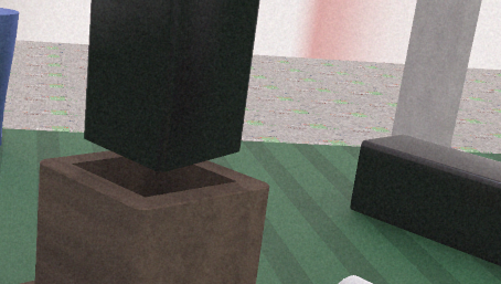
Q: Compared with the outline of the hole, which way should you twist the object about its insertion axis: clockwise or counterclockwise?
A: Twist it clockwise.

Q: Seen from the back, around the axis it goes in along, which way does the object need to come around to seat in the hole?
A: Clockwise

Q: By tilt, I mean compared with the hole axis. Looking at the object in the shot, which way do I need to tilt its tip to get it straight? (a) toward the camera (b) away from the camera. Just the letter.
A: a

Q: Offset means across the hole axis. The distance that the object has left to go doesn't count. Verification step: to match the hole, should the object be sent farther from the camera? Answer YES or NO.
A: NO

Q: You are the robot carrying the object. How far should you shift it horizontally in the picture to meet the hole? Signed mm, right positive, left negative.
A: -1.4 mm
